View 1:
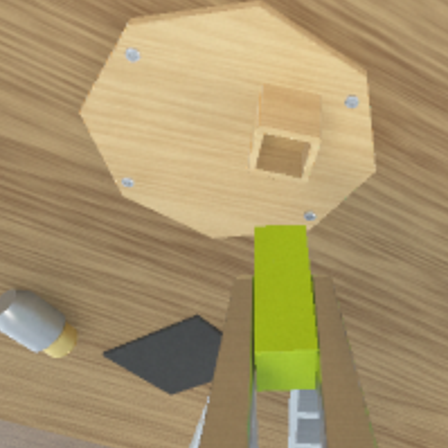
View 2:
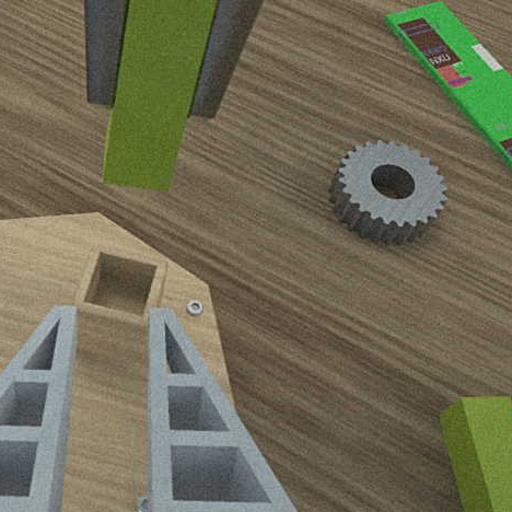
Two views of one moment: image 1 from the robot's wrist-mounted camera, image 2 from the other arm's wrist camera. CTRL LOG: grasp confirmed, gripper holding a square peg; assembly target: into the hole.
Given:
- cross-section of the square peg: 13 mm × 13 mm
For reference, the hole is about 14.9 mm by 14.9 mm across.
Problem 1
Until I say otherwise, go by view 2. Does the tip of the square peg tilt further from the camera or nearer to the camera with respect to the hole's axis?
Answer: nearer

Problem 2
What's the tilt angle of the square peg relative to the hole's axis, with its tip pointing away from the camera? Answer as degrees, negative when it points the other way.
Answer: -9

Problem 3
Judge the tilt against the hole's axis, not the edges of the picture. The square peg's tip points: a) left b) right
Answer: a

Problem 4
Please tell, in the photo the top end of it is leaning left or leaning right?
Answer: right

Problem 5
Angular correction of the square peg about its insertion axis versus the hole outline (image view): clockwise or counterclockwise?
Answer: clockwise

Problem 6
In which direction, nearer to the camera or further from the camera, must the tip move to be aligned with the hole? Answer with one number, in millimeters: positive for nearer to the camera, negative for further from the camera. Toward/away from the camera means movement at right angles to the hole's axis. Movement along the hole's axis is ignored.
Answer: +4

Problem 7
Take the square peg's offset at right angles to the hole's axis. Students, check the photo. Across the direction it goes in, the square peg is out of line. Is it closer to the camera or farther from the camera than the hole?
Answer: Farther
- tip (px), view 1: (280, 243)
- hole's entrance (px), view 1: (283, 156)
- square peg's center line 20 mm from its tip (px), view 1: (282, 299)
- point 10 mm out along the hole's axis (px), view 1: (281, 179)
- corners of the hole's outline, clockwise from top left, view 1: (264, 133), (312, 143), (300, 178), (255, 169)
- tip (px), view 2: (135, 166)
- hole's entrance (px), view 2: (120, 283)
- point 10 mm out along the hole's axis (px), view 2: (122, 261)
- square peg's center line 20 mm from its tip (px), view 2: (152, 82)
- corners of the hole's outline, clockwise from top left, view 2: (100, 251), (156, 266), (142, 316), (83, 301)
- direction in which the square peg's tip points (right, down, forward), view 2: [-0.15, 0.61, 0.78]
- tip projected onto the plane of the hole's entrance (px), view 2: (127, 268)
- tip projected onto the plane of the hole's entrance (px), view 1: (287, 146)
